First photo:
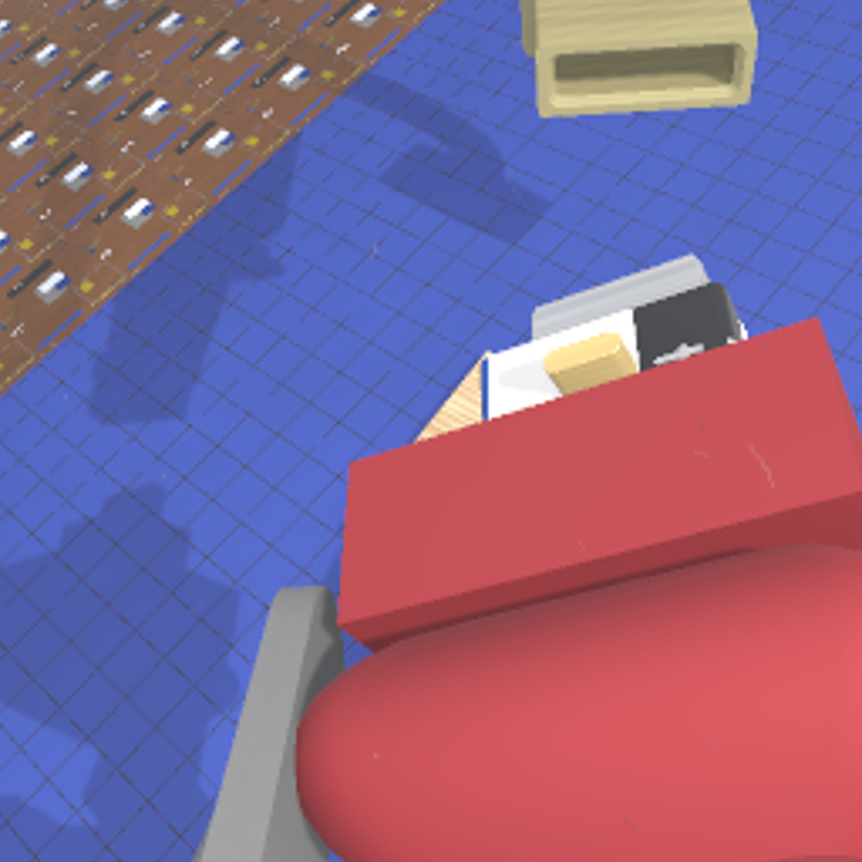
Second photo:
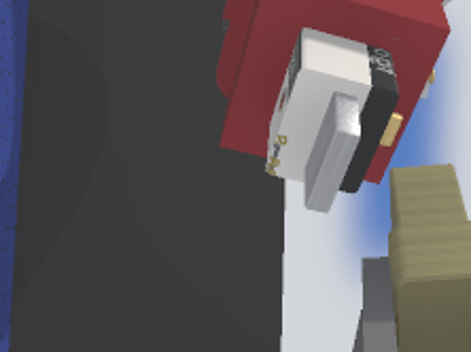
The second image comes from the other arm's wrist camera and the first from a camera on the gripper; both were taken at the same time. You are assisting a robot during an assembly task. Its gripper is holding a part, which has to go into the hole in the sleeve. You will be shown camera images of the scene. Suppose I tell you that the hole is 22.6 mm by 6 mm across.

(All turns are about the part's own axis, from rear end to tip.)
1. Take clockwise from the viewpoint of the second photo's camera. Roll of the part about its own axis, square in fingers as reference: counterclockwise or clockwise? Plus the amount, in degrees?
22 degrees clockwise
